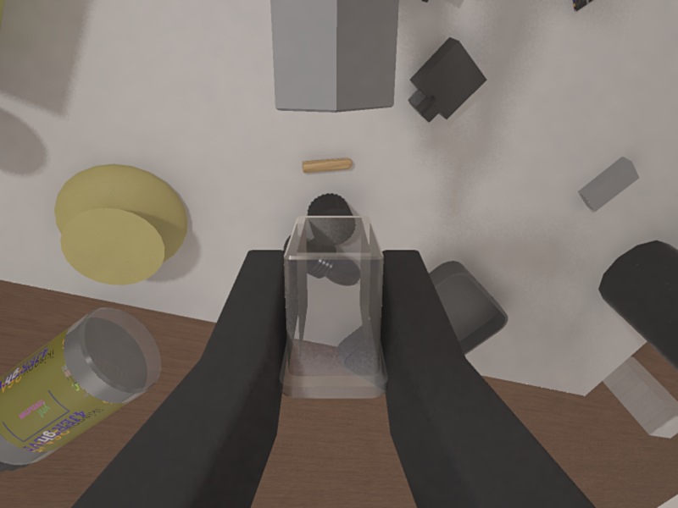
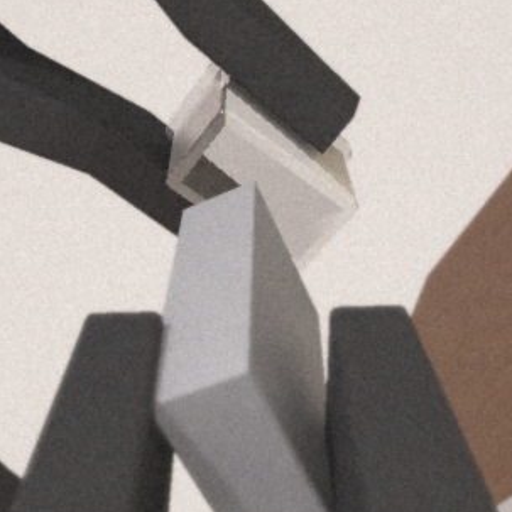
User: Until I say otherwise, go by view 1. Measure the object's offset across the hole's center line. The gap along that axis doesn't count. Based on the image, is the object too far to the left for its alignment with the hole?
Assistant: No
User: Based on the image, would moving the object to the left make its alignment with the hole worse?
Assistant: No
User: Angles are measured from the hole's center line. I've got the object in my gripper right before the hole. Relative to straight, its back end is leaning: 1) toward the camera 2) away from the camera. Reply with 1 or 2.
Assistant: 1
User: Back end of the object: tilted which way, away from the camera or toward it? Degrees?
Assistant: Toward the camera, 2.7°
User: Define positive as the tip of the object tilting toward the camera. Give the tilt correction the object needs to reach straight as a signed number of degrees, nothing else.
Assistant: 2.7
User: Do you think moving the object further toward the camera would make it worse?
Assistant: Yes
